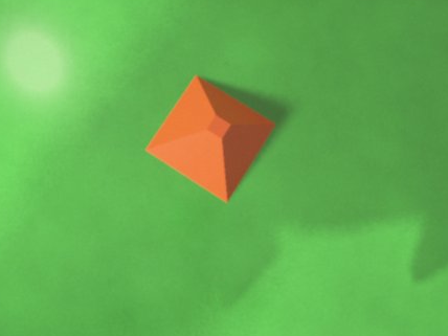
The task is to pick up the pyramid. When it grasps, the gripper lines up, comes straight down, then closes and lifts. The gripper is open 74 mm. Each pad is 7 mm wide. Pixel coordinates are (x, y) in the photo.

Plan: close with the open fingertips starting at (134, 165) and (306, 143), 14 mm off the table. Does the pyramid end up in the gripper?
No.
